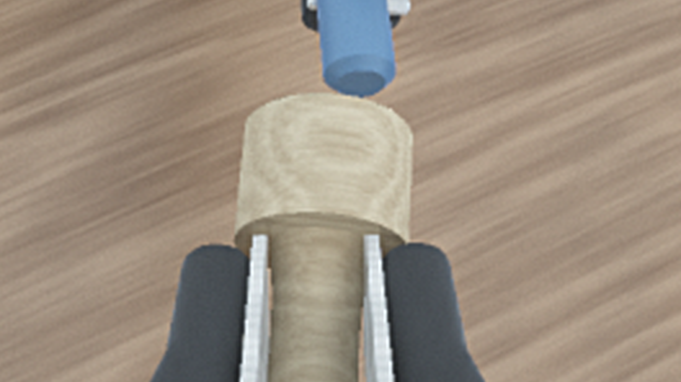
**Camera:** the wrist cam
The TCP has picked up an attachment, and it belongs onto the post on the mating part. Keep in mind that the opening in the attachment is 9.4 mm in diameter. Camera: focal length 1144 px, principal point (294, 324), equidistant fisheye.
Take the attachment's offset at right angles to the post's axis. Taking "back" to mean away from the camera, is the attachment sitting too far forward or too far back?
too far forward
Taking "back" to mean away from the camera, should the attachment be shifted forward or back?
back
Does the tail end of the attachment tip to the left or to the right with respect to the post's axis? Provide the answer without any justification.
left
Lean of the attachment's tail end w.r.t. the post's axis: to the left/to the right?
left
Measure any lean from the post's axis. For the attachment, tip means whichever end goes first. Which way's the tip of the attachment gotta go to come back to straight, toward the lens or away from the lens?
Away
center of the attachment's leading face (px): (328, 133)
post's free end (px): (360, 84)
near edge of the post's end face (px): (359, 70)
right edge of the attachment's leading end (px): (412, 135)
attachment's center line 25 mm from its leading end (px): (314, 349)
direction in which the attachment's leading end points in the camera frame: [0.07, -0.95, 0.31]
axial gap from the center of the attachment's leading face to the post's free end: 8.7 mm
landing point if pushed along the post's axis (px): (323, 68)
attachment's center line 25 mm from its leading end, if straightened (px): (346, 345)
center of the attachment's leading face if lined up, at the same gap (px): (367, 147)
